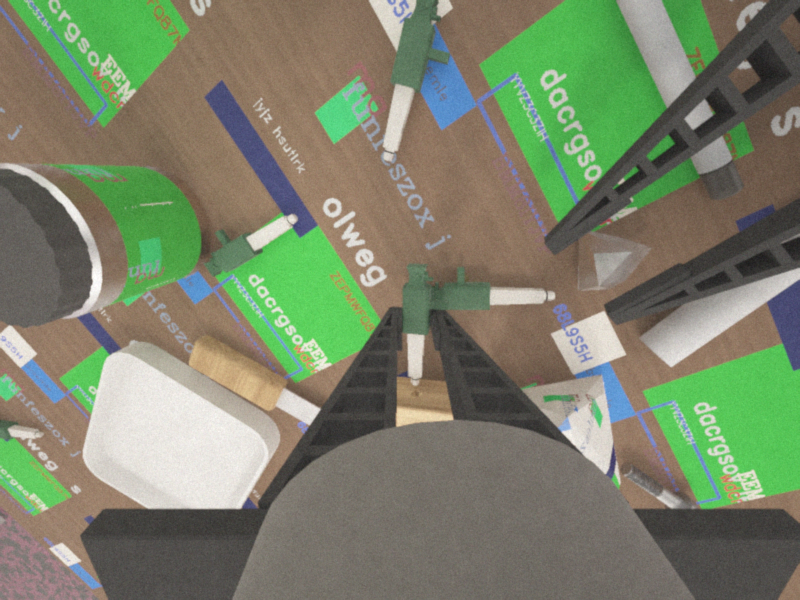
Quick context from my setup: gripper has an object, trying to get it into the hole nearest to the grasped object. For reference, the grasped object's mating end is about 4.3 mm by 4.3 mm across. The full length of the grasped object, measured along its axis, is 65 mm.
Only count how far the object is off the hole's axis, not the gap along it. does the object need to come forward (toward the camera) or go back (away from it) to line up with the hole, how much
forward, 3.4 mm
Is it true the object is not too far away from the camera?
No
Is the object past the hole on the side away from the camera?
Yes
